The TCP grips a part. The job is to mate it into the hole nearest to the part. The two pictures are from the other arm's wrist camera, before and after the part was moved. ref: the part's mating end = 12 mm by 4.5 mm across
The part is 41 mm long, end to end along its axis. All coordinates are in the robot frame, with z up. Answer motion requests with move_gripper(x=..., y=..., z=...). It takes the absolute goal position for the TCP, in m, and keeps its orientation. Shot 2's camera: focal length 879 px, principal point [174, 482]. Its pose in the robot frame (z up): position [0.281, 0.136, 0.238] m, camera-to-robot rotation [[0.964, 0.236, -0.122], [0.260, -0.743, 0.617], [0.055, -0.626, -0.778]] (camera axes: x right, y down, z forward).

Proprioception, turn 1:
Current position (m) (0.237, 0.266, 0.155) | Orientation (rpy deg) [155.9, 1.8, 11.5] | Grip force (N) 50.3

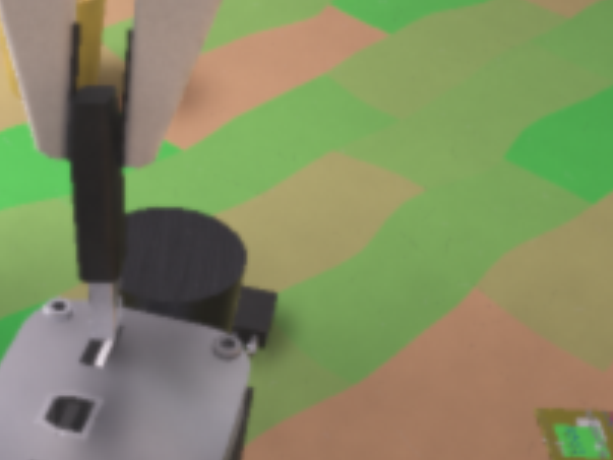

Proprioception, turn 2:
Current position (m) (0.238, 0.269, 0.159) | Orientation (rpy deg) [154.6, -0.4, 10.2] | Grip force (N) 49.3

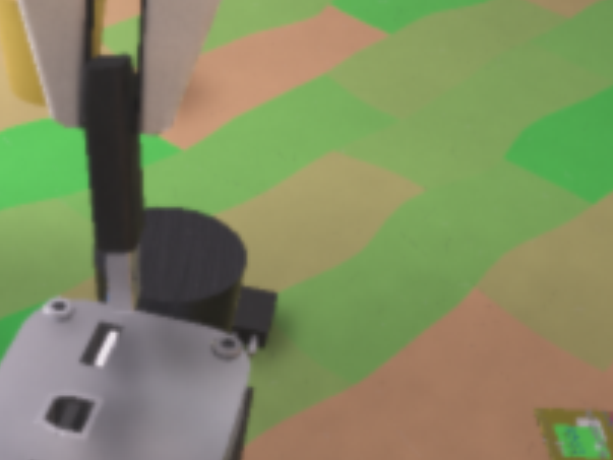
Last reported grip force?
49.3 N
